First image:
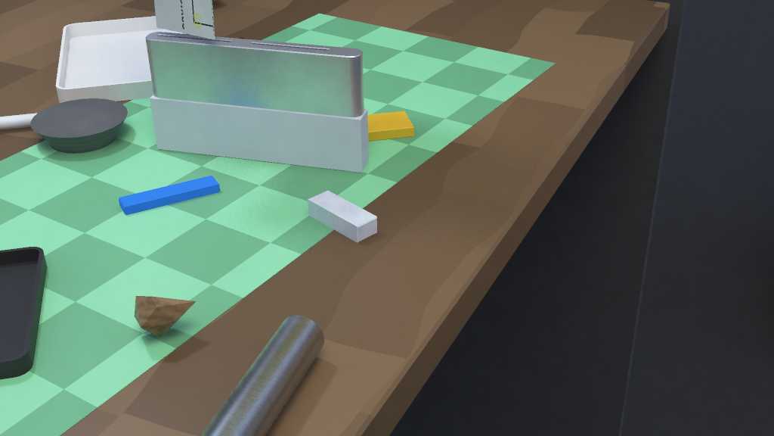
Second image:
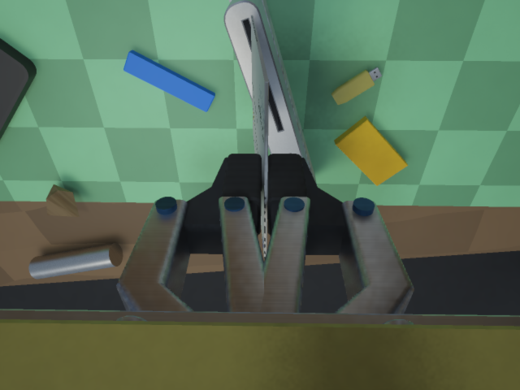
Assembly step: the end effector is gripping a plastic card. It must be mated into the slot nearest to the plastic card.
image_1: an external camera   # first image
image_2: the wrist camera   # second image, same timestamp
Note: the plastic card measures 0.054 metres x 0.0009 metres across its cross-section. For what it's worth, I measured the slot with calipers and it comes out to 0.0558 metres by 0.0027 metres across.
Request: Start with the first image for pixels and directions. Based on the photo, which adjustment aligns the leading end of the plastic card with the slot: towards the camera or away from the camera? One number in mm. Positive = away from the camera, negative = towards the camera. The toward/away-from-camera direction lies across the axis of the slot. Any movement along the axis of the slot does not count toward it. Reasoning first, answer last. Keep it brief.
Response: The first image: tip at (185, 33), slot at (194, 38)
The second image: tip at (252, 79), slot at (264, 80)
Let g be the gap along the axis, d the offset away from the first image's camera, and s the offset to the right in the first image
s ≈ -5.5 mm
In the first image it looks 3.6 mm out along the axis: 0.94 g + 0.33 d = 3.6
In the second image it looks -0.6 mm out along the axis: 0.32 g - 0.67 d + 0.66 s = -0.6
Solving: g = 4.6 mm, d = -2.3 mm
Answer: 2.3

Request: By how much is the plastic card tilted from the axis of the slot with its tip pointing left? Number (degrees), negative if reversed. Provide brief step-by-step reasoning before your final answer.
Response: Tip at (185, 33)
20 mm back along its center line: (182, 4)
If it were straight, that would be at (181, 5)
The difference has a component of 1.1 px right
At about 1.49 px/mm, that's 1.1 / 1.49 = 0.7 mm
Its back end leans asin(0.7 / 20) = 2° that way, so its tip points left
Answer: 2

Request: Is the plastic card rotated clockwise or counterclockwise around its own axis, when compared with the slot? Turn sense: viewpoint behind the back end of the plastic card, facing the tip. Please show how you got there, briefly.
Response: Across its tip, its midline runs from (158, 27) to (213, 39)
Matched to the slot, that would run from (151, 30) to (219, 36)
So it's rolled about 18° clockwise
Answer: clockwise

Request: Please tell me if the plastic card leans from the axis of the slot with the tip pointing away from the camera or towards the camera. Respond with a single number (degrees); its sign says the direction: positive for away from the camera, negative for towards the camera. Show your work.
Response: If it were straight, the plastic card would be seen about 71° from end-on
It's seen about 74° from end-on
Its back end leans 74 - 71 = 3° away from the camera, so its tip points towards the camera
Answer: -3

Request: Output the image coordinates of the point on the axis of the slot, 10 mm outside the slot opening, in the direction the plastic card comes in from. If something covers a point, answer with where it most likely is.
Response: (192, 24)

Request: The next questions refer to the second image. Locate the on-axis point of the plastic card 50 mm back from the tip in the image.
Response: (258, 126)

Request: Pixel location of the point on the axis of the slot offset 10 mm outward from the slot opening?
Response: (264, 88)

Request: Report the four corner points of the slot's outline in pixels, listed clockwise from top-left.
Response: (242, 21), (248, 19), (283, 130), (278, 131)

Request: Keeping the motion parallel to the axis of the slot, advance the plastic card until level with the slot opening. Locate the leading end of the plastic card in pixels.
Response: (253, 76)

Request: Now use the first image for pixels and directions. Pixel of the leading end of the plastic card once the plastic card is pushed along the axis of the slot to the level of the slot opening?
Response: (186, 39)
